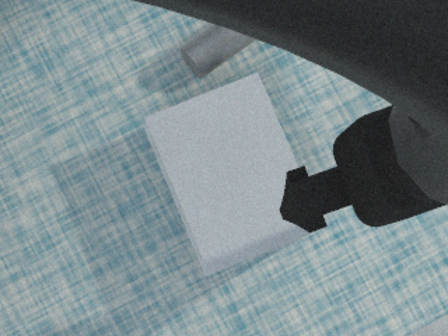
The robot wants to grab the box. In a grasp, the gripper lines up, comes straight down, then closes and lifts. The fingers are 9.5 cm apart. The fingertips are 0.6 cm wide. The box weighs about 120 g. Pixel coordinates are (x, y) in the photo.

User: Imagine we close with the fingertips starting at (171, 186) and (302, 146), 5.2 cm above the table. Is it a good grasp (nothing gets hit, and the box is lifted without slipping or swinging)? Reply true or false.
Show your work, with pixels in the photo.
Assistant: Way in: clear.
Between the pads: nothing. They close 0.3 cm short of it.
Answer: false
